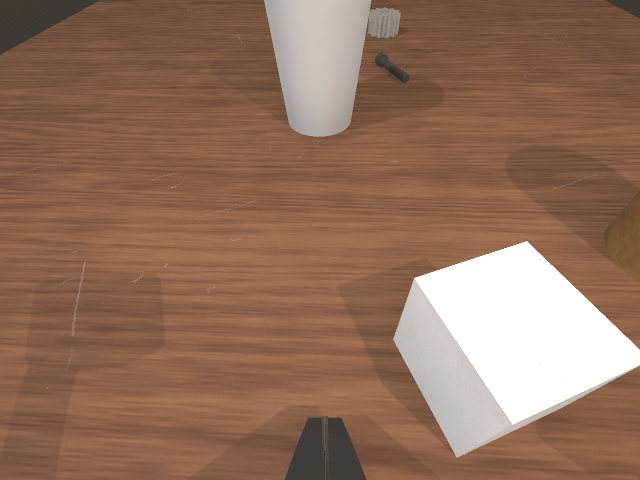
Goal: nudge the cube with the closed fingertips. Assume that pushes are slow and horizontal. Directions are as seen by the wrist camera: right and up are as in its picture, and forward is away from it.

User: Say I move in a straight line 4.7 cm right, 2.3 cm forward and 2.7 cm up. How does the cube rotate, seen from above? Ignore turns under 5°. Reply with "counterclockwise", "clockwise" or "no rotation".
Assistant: clockwise

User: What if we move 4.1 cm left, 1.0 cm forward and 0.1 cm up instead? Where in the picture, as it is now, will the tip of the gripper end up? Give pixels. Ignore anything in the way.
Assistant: [219, 408]

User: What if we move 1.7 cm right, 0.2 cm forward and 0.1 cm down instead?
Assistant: [371, 424]

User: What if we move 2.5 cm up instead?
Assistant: [324, 355]

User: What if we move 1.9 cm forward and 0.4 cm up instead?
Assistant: [324, 388]
